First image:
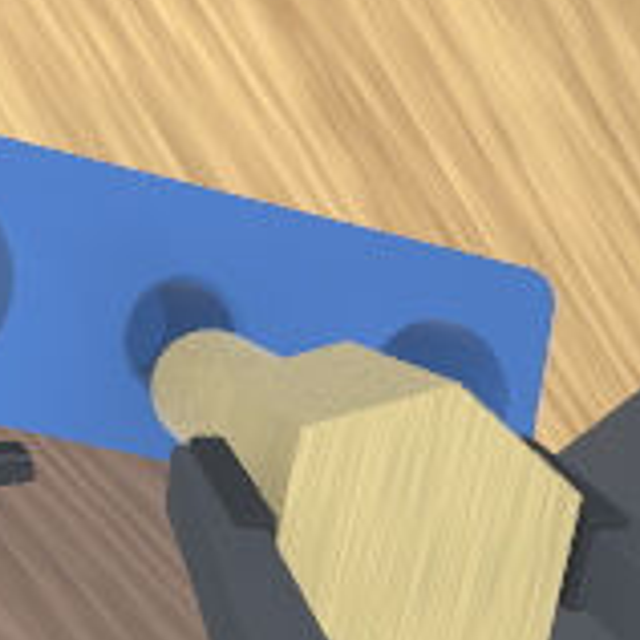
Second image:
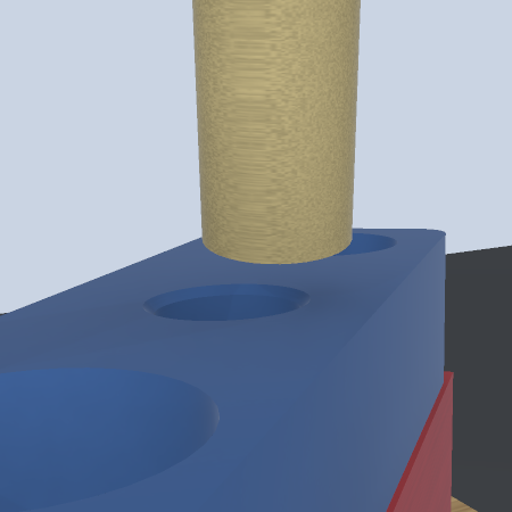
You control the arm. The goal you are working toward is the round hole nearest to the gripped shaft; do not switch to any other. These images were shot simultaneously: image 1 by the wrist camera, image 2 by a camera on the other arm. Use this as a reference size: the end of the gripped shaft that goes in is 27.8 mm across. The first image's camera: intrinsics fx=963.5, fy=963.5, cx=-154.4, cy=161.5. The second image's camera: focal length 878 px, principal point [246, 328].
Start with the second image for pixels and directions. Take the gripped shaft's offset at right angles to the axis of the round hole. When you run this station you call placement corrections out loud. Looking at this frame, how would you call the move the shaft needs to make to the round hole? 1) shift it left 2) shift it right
1
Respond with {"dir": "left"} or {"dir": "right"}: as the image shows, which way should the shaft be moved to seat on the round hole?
{"dir": "left"}
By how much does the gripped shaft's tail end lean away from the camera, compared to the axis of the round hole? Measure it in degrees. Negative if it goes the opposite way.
-11
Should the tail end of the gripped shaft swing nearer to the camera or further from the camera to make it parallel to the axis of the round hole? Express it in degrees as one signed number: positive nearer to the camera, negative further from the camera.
-11
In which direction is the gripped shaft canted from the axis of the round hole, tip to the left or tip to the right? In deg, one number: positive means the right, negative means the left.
-1
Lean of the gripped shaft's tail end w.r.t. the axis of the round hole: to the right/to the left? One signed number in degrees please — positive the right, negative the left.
1
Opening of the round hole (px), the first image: [185, 339]
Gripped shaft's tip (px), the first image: [211, 389]
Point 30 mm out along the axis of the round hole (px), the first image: [253, 357]
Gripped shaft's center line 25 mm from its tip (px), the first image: [250, 417]
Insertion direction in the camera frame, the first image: [-0.13, 0.06, 0.99]
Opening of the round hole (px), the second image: [226, 300]
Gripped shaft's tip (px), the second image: [276, 236]
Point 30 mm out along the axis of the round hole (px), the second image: [218, 140]
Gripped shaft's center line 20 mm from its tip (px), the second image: [276, 129]
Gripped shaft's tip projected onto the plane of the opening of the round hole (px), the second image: [278, 299]
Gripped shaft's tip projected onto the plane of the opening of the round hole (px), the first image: [186, 381]
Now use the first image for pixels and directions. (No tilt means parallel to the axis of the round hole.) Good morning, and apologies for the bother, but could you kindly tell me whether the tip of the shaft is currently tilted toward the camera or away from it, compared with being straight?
Away
